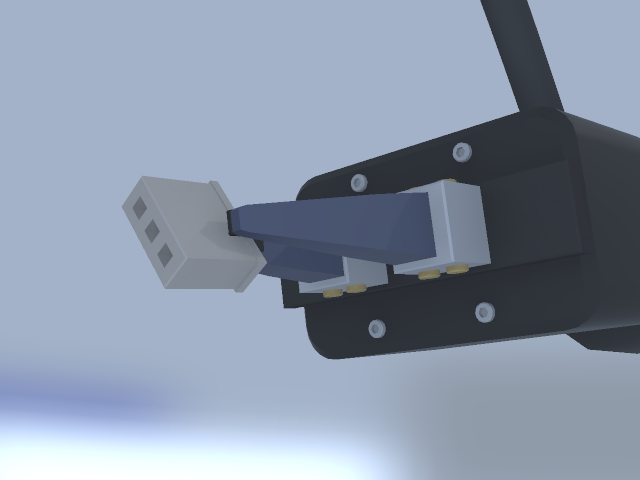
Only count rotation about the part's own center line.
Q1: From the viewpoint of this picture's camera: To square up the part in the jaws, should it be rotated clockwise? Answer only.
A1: yes
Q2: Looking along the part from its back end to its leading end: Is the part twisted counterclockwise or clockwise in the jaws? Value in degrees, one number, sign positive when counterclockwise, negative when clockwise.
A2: -32
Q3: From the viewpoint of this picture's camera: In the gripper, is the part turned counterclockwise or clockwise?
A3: counterclockwise
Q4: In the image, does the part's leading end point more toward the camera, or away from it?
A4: toward
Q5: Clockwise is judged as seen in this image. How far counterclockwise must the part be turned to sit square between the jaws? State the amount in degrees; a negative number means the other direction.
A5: -32
